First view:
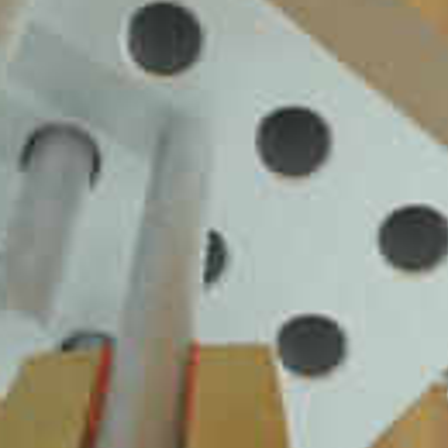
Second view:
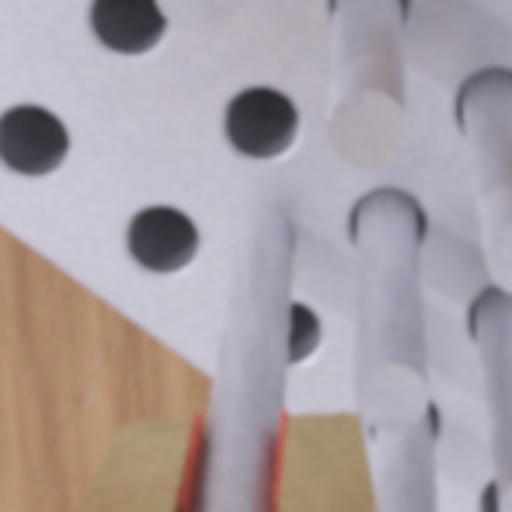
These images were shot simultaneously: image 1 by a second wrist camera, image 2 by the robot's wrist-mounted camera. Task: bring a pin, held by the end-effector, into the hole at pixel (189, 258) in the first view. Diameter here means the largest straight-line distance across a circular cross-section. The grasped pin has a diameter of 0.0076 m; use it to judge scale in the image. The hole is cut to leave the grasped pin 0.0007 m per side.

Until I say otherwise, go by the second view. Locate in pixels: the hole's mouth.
(261, 125)

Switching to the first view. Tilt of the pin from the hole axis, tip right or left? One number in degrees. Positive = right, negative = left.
1

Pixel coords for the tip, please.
(187, 151)

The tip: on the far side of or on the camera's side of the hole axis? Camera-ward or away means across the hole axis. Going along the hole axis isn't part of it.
camera's side

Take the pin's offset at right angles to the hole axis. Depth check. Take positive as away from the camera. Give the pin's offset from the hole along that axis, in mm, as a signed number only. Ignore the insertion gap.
-14.3

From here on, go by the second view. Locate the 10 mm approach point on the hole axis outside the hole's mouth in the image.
(257, 153)

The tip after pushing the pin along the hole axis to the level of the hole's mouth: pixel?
(264, 236)

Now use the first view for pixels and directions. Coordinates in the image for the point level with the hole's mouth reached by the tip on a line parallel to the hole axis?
(187, 150)

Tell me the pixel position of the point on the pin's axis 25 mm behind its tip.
(173, 236)

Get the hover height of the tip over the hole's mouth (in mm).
0.2

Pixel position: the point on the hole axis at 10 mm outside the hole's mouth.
(185, 293)

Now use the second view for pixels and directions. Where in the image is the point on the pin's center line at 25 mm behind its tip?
(255, 322)

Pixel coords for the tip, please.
(264, 237)

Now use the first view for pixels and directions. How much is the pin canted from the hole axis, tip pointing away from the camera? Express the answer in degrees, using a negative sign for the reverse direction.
0

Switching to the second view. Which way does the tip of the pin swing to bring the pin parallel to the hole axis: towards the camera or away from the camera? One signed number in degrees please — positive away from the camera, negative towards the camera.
0

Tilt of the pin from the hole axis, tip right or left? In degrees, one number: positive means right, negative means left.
-1
